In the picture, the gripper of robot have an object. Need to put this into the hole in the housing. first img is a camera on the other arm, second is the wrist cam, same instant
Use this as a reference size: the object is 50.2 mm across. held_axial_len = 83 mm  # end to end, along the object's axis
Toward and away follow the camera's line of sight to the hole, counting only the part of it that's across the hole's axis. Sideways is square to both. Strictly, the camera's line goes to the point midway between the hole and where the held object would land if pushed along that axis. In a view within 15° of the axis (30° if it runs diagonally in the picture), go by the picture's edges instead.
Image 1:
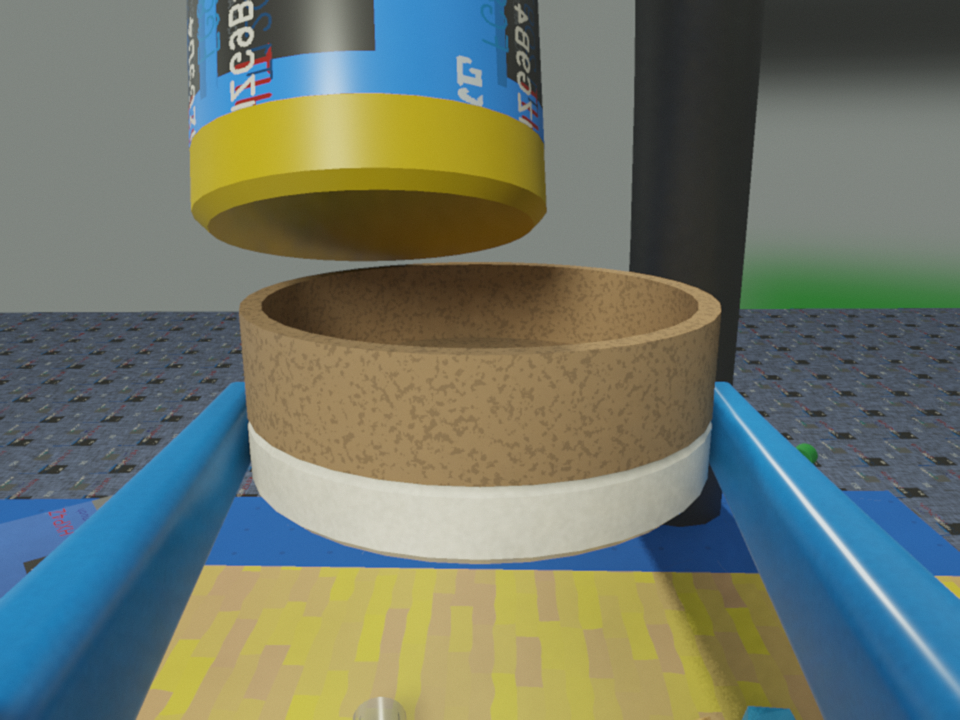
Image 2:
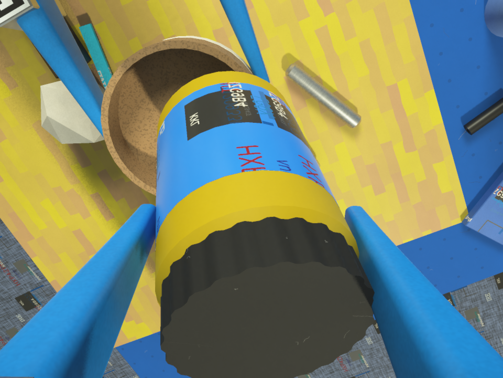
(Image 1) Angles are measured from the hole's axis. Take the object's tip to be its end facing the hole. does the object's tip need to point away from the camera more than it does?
yes
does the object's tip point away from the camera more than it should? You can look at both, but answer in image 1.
no
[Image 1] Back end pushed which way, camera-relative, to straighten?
Toward the camera.
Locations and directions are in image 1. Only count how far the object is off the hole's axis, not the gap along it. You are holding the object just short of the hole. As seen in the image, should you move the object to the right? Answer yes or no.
Yes
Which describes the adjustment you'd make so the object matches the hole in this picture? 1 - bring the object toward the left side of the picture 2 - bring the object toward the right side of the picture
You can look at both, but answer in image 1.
2
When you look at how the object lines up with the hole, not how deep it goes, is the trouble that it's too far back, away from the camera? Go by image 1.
Yes
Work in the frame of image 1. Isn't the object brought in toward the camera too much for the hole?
No
